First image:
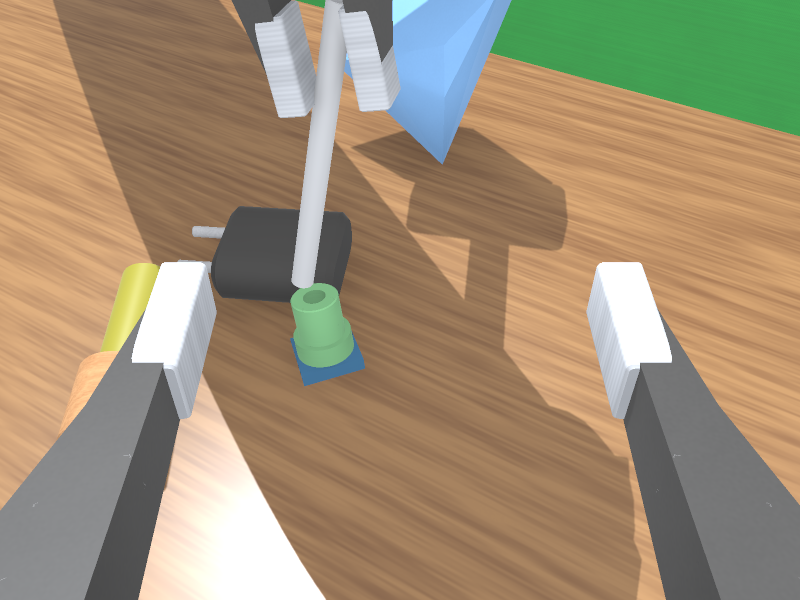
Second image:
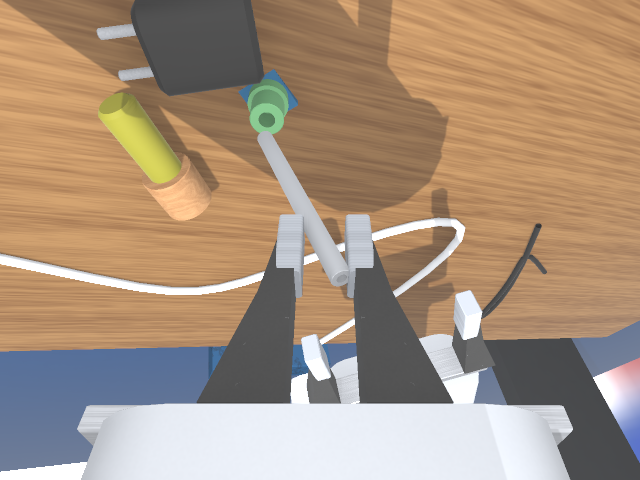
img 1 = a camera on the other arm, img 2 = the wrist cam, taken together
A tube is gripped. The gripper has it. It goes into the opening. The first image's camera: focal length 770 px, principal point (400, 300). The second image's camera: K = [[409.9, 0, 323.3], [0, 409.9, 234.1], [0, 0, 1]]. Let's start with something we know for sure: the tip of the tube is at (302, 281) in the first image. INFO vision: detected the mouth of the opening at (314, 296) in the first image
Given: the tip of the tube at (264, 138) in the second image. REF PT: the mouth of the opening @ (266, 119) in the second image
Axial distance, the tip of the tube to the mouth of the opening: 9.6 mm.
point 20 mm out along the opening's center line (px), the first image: (303, 247)
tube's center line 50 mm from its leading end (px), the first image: (320, 148)
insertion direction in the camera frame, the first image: [0.11, 0.79, 0.60]
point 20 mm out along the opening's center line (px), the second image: (265, 141)
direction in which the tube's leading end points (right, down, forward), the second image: [-0.36, -0.63, 0.69]
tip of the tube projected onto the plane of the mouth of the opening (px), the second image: (265, 127)
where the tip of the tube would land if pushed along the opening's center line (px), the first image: (307, 304)
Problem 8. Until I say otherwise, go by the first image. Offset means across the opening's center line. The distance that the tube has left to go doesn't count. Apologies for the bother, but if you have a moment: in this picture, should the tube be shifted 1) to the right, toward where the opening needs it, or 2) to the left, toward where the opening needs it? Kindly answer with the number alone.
1
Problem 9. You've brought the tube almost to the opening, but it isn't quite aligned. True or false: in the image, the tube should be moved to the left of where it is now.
False
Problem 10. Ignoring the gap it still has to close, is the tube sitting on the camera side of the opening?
Yes
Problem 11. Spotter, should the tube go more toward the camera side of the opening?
No
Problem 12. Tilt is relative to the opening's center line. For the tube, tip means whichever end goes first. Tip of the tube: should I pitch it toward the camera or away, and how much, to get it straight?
Toward, 7°
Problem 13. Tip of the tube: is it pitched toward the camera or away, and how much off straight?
Away, 7°
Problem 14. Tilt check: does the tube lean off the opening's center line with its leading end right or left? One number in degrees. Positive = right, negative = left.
-16
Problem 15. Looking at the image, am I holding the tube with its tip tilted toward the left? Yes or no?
Yes
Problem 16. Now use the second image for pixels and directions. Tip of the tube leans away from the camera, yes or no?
Yes
